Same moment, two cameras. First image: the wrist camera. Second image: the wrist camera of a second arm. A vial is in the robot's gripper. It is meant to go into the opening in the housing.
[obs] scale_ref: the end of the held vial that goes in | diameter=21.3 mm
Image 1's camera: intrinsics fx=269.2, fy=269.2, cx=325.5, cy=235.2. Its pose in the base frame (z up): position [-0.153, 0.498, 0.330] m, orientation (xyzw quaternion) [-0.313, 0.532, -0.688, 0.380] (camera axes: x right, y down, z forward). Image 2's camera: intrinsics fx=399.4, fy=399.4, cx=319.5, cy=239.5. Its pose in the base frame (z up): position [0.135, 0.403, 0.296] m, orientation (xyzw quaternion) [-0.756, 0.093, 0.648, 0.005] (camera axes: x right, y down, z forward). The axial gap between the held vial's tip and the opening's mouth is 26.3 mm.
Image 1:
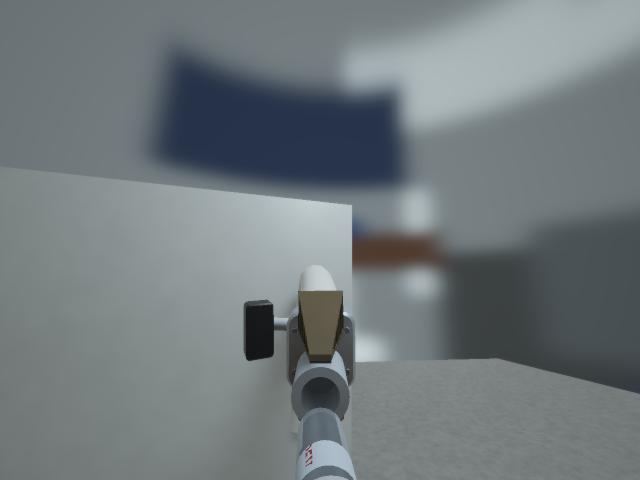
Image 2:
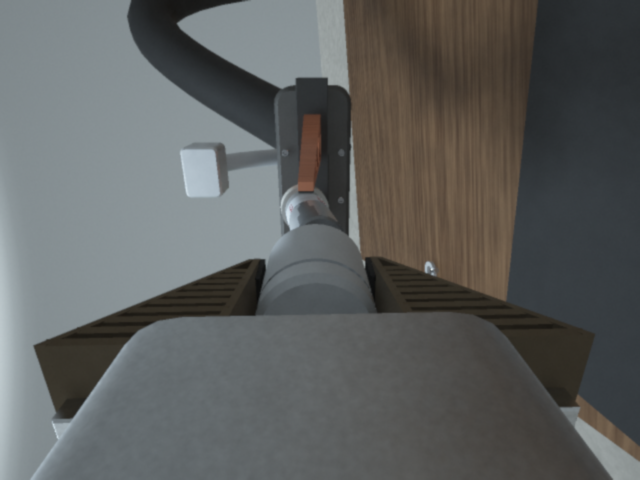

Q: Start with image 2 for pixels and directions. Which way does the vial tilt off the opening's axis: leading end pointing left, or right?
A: right

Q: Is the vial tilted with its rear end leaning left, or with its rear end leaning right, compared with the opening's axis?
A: left

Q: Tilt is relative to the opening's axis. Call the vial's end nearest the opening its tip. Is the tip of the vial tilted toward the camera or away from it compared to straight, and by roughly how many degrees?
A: Toward the camera, 3°
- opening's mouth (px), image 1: (320, 397)
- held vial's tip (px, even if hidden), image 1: (320, 431)
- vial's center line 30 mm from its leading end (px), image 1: (324, 473)
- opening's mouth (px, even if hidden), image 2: (315, 268)
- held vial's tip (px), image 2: (320, 240)
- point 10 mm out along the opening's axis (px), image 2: (315, 257)
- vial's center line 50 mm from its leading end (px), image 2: (305, 210)
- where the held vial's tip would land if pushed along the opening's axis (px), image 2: (321, 269)
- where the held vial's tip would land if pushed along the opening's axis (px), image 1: (320, 401)

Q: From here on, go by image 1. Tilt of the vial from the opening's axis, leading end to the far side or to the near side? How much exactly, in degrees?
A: far side, 8°

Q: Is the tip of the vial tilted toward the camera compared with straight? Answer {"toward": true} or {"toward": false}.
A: {"toward": false}

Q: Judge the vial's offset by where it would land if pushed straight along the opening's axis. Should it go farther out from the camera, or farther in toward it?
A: Farther in toward the camera, 2 mm.

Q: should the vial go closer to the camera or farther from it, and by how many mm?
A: closer to the camera, 2 mm
